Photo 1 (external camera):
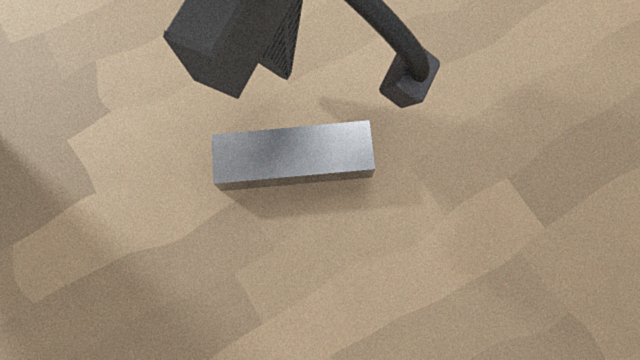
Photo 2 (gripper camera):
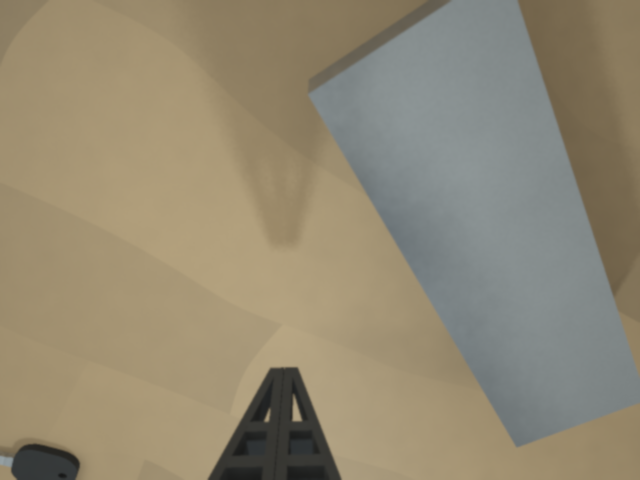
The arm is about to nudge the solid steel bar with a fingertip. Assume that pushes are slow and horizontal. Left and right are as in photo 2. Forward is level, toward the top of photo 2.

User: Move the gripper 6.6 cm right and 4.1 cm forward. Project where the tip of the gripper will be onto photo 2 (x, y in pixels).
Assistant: (522, 261)

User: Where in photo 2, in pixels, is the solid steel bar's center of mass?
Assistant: (490, 252)

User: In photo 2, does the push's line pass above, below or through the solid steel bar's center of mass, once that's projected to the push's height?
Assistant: Through it

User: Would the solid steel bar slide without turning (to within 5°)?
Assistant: Yes.
